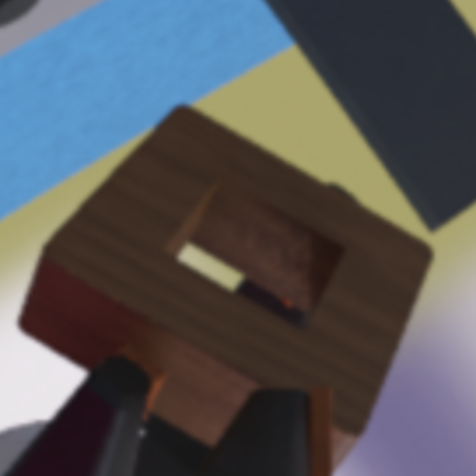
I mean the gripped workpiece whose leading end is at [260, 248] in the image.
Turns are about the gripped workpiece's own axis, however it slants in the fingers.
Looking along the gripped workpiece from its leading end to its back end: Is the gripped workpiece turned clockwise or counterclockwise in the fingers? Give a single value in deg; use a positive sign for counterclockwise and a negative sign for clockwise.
12
